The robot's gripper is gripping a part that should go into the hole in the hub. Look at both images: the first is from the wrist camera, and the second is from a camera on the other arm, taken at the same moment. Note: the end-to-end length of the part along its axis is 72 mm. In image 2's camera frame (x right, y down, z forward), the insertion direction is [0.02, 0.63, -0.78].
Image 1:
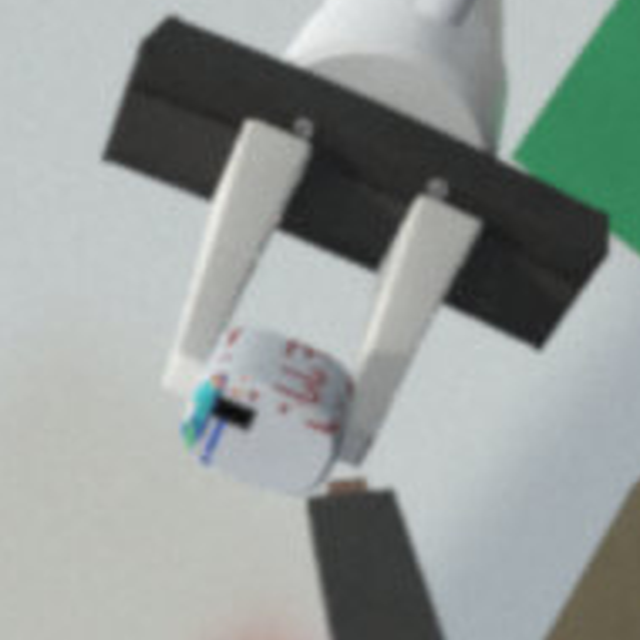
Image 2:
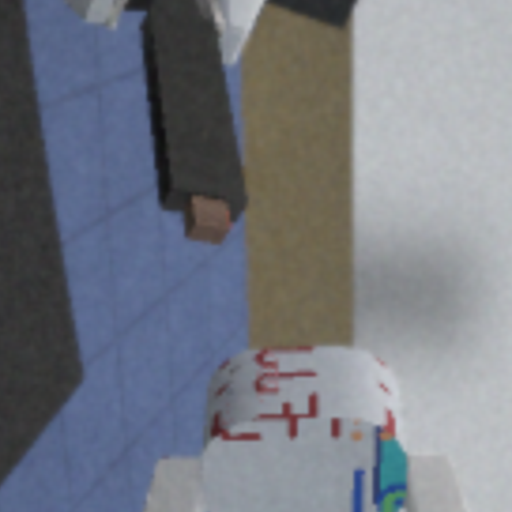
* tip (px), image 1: [346, 490]
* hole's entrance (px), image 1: [233, 413]
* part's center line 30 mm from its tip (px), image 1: [373, 594]
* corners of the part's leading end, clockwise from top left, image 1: [325, 480], [365, 476], [366, 500], [327, 503]
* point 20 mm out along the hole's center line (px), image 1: [202, 490]
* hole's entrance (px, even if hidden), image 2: [344, 383]
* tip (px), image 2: [208, 234]
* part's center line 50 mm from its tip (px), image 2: [177, 21]
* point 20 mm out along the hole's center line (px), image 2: [338, 302]
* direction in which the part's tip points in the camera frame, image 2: [0.17, 0.84, -0.51]
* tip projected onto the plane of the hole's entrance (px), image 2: [199, 314]
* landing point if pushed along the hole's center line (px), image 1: [368, 408]
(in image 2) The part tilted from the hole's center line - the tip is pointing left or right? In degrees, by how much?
right, 9°
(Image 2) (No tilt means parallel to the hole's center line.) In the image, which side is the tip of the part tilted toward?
Right
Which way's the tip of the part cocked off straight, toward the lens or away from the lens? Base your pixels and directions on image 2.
Away
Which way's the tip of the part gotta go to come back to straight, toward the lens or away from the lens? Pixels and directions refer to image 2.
Toward
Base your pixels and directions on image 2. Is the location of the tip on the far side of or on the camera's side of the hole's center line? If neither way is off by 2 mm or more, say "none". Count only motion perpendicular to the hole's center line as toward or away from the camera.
camera's side
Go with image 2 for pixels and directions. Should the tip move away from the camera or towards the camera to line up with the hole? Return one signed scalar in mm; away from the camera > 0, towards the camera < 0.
11
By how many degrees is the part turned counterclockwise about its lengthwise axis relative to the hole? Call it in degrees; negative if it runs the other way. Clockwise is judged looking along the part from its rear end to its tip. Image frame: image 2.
26
